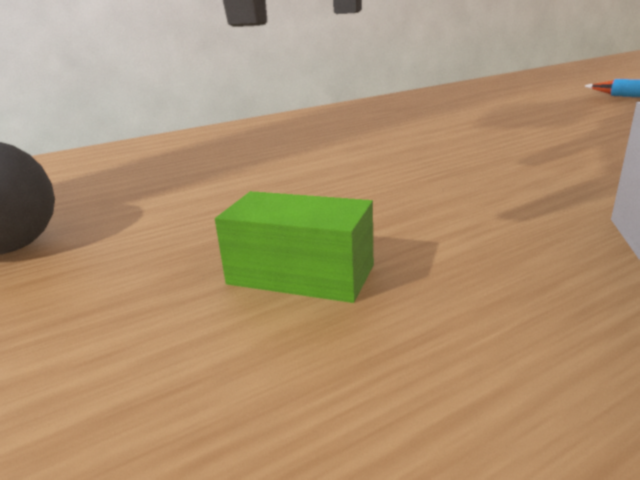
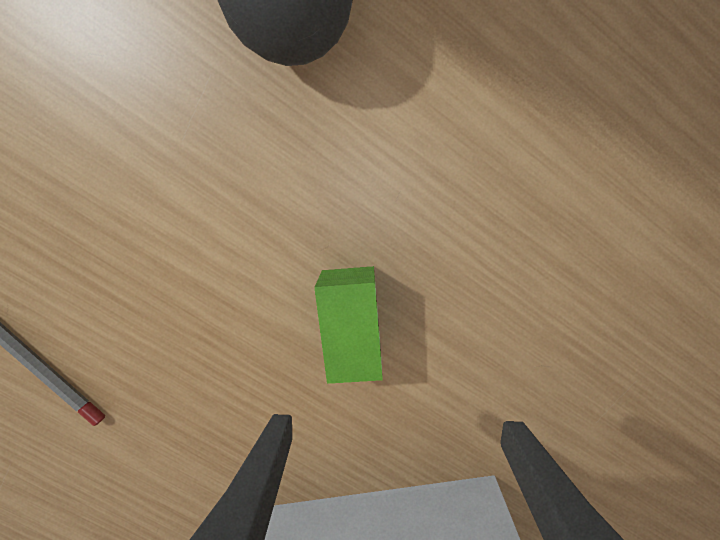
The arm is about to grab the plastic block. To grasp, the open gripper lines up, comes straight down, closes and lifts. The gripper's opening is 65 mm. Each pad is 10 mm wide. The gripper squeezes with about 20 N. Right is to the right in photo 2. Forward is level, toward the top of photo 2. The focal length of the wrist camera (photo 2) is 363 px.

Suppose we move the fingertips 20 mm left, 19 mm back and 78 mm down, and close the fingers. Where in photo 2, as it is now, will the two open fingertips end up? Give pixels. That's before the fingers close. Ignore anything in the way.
[287, 353] and [409, 356]

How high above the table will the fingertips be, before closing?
12 mm

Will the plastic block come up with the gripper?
Yes

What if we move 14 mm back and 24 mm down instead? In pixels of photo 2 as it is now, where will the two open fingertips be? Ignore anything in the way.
[307, 413] and [475, 418]

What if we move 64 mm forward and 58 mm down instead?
[312, 200] and [470, 203]

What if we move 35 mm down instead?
[310, 365] and [472, 370]

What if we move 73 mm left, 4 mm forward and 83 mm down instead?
[187, 309] and [308, 312]
